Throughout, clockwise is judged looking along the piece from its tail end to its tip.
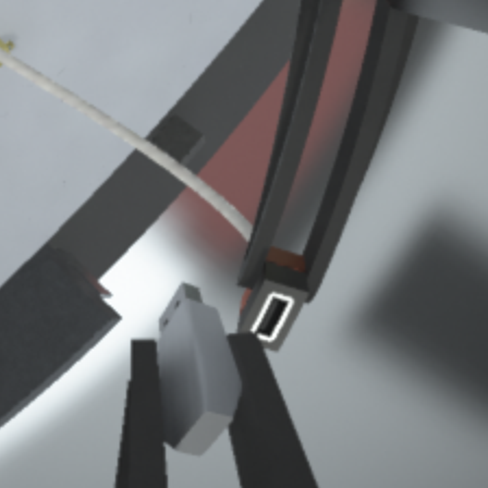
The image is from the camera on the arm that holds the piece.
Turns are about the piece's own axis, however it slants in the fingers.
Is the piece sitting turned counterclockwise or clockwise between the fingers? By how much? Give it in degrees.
clockwise, 25.9°
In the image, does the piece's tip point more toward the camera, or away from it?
away
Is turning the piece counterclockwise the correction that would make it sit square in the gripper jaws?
yes
